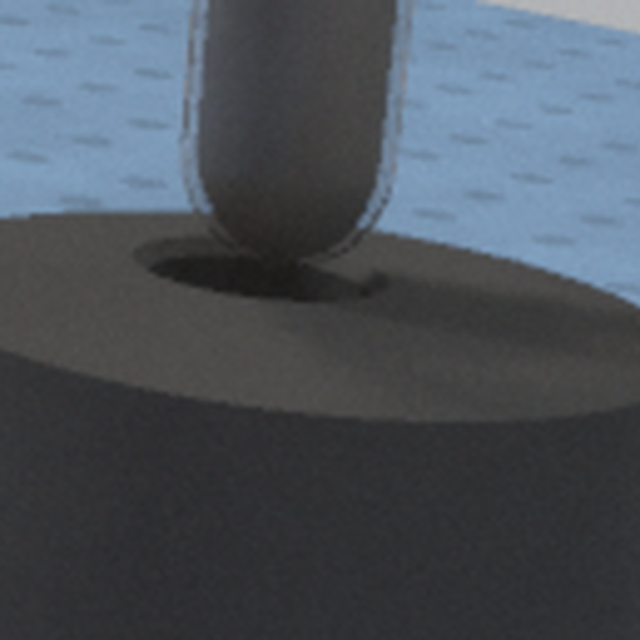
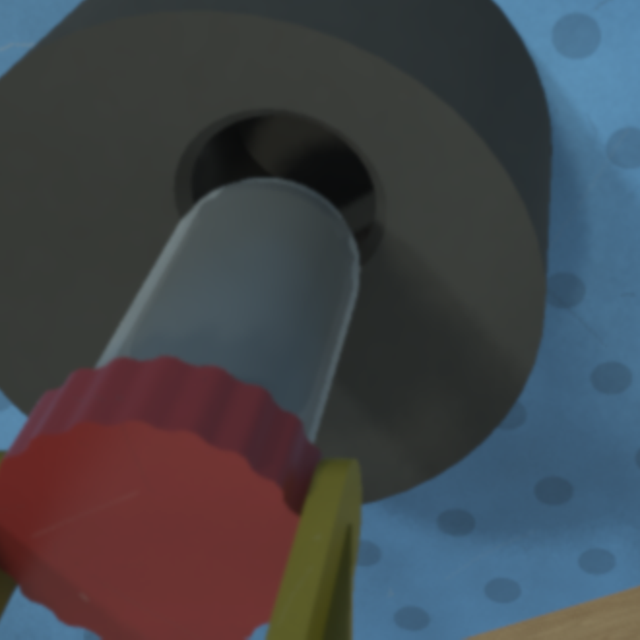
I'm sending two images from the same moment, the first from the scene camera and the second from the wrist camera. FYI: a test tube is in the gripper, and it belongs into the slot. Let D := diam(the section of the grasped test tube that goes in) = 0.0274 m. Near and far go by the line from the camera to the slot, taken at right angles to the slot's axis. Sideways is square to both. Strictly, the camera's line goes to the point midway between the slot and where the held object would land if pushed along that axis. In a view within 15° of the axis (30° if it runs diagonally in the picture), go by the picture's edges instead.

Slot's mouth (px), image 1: (260, 268)
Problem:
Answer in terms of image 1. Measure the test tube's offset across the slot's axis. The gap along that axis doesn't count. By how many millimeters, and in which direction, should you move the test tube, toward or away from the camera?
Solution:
2 mm away from the camera
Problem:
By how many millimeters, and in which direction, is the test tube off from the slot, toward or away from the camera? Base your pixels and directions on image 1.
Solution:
2 mm toward the camera
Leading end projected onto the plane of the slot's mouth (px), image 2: (286, 219)
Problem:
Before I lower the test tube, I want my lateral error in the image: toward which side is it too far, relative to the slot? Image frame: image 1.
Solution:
The right.
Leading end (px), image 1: (278, 263)
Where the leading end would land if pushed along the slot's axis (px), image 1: (277, 273)
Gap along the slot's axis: 1 mm
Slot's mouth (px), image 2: (281, 204)
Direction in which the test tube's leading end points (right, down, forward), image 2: [0.01, -0.49, 0.87]
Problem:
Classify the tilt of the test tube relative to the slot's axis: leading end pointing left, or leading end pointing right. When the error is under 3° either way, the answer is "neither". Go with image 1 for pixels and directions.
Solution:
neither
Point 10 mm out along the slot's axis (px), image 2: (265, 238)
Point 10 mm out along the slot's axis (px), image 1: (268, 189)
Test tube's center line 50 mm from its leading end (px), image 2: (188, 449)
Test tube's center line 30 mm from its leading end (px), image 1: (301, 21)
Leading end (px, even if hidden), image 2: (285, 223)
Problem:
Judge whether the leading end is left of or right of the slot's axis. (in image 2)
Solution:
Right
